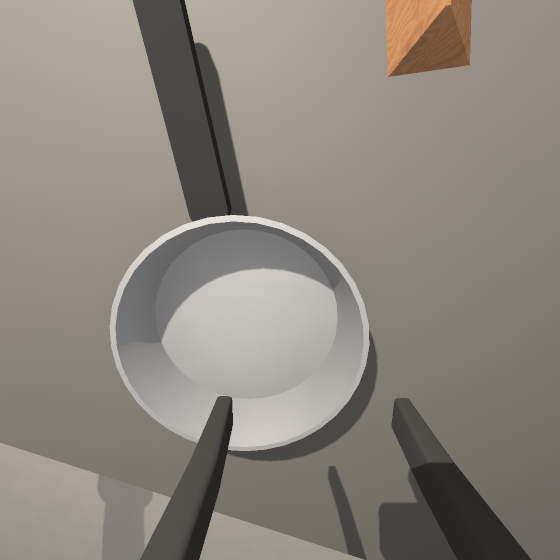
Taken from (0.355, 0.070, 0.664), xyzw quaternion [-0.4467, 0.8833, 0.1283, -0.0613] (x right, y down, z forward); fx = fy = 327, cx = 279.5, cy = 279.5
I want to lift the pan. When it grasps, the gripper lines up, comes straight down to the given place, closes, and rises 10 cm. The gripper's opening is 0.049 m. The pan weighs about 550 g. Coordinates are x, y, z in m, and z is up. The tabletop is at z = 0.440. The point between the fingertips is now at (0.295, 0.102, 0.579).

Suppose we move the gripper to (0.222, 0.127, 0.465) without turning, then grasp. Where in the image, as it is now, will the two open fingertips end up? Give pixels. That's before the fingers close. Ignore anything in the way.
(295, 392) and (364, 393)

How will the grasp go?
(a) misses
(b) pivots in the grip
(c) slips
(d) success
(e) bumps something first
b

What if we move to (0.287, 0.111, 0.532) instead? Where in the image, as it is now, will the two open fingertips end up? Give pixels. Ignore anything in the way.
(245, 364) and (352, 365)

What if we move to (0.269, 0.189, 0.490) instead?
(172, 414) and (249, 414)
